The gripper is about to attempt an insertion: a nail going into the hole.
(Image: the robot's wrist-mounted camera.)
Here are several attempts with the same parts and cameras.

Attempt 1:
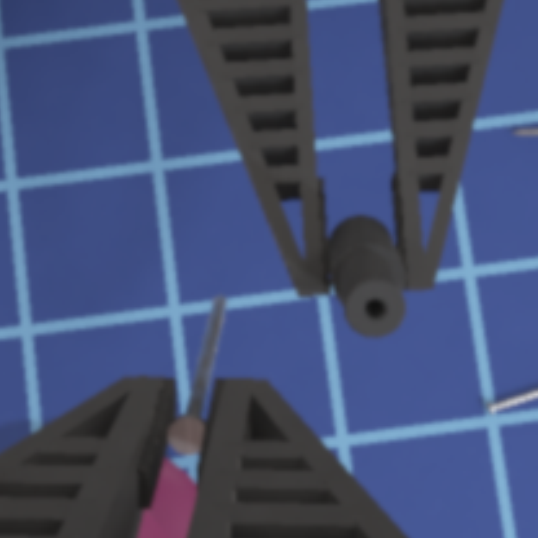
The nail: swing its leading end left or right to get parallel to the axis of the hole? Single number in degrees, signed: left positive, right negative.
0
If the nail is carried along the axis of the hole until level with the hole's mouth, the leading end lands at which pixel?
[222, 293]
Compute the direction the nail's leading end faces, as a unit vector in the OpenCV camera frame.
[0.02, -0.29, 0.96]

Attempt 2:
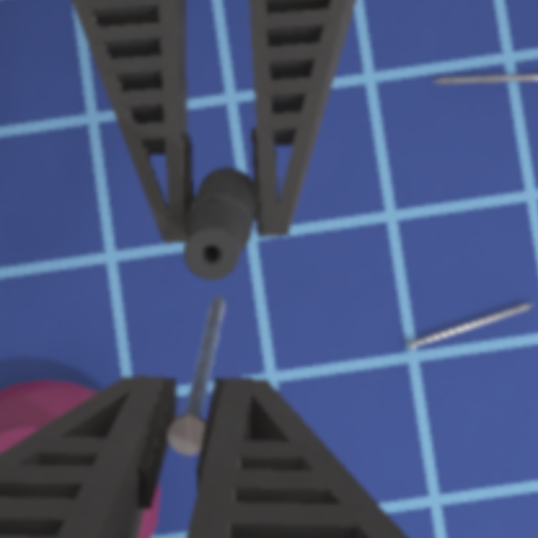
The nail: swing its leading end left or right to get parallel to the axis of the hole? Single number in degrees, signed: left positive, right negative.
0
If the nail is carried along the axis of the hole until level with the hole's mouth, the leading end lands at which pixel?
[228, 258]
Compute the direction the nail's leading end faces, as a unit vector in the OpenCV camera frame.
[0.02, -0.28, 0.96]

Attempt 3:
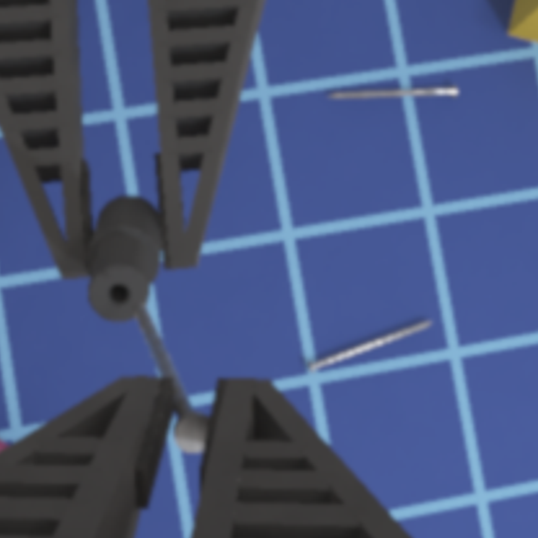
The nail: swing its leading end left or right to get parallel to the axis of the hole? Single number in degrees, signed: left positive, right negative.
-10
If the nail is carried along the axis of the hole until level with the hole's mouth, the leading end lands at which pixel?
[137, 290]
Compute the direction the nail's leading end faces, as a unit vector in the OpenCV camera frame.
[-0.27, -0.27, 0.93]

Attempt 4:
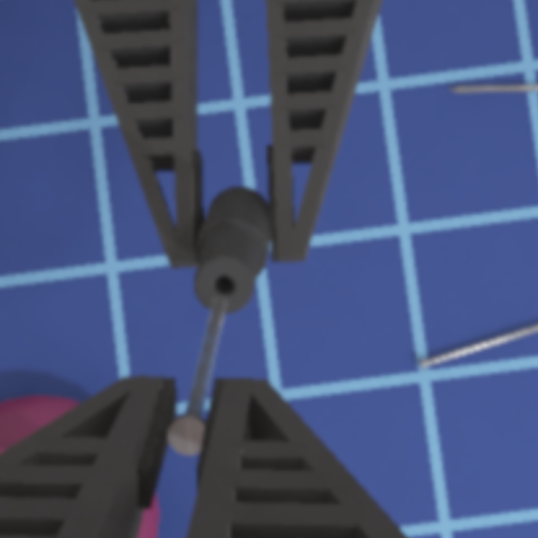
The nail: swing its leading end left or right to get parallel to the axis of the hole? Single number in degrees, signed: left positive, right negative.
0
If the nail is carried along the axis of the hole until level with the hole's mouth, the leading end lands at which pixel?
[223, 286]
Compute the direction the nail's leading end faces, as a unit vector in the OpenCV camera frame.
[0.02, -0.29, 0.96]

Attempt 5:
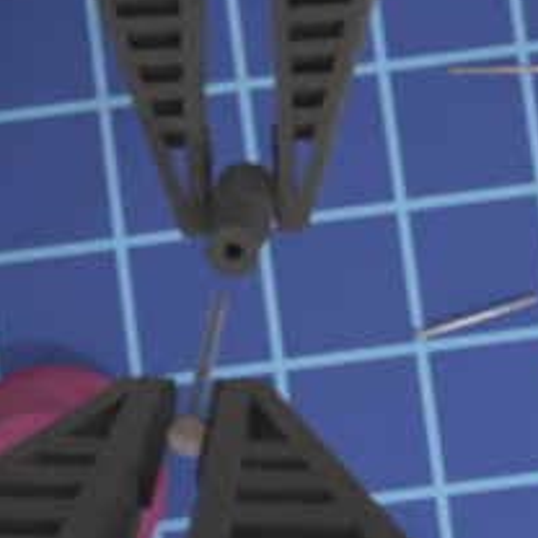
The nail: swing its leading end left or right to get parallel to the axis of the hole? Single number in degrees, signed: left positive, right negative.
0
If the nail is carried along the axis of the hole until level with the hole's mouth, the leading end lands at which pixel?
[230, 251]
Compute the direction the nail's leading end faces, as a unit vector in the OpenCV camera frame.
[0.02, -0.30, 0.95]

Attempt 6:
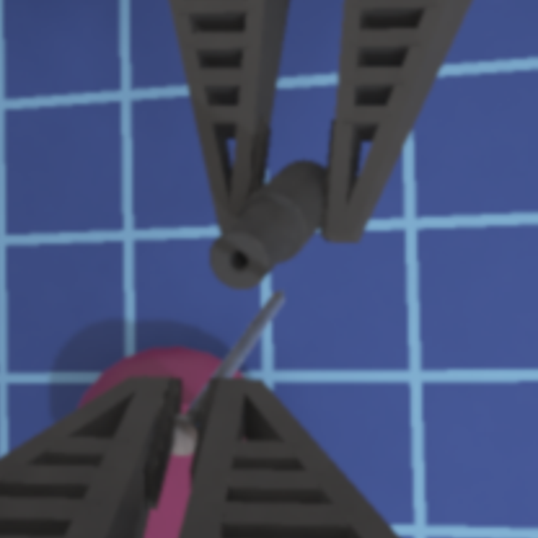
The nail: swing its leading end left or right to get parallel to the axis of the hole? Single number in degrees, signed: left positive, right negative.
-2
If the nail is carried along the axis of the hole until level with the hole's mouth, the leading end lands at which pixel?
[285, 288]
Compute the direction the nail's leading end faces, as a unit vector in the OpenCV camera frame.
[0.25, -0.31, 0.92]

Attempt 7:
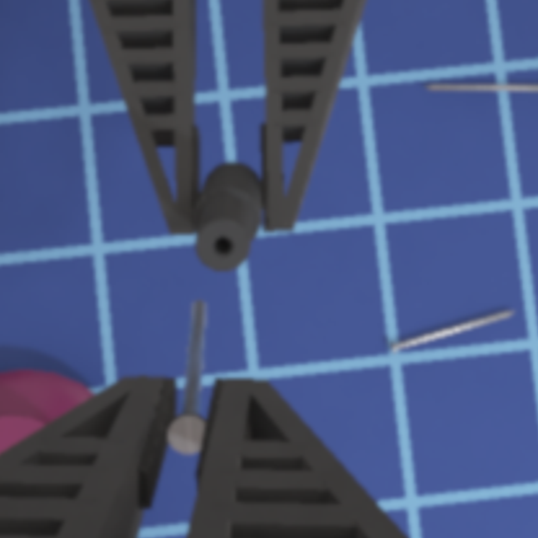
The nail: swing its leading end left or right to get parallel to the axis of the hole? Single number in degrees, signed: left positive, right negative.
-3
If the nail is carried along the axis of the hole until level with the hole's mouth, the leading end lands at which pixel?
[209, 257]
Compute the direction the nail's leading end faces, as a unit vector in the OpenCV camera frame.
[-0.05, -0.27, 0.96]

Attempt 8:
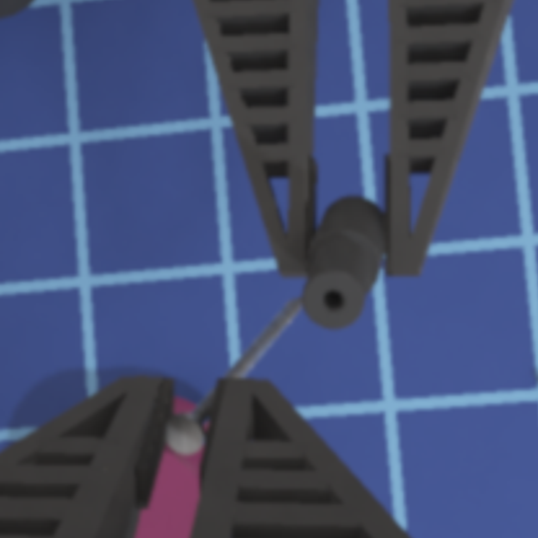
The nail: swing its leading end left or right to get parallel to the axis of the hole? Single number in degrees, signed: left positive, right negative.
9
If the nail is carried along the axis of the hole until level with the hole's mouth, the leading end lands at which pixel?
[301, 297]
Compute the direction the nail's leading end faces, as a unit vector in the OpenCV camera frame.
[0.30, -0.28, 0.91]
